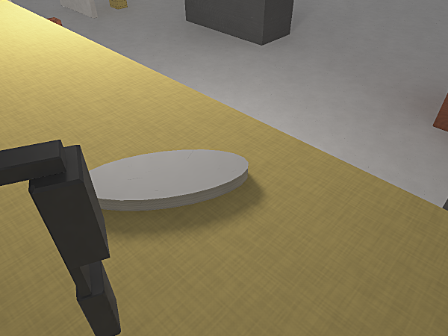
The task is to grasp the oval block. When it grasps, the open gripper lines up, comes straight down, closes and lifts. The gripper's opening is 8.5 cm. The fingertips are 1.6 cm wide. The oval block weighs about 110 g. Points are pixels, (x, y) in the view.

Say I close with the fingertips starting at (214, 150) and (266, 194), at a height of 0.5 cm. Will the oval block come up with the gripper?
No.
